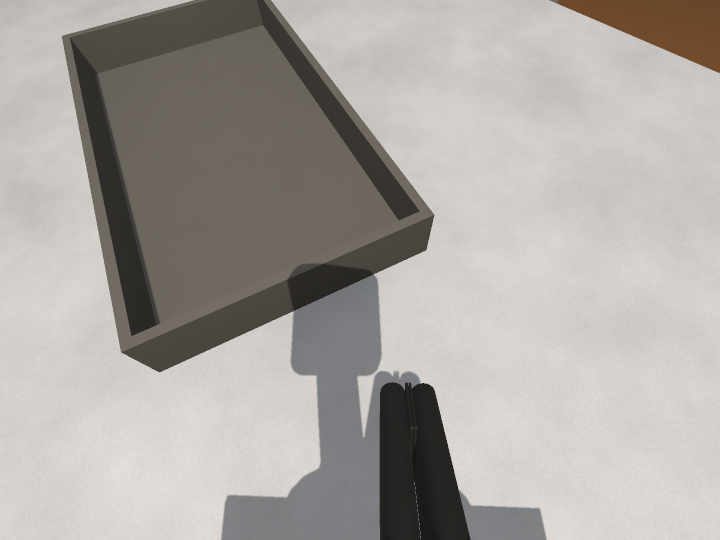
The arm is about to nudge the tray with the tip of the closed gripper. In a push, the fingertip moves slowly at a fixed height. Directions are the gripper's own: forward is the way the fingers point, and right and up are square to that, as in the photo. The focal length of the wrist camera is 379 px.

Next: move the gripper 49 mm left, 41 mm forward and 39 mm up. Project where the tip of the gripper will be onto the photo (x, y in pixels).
[277, 253]

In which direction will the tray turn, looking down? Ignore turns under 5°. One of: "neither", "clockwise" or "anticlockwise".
neither
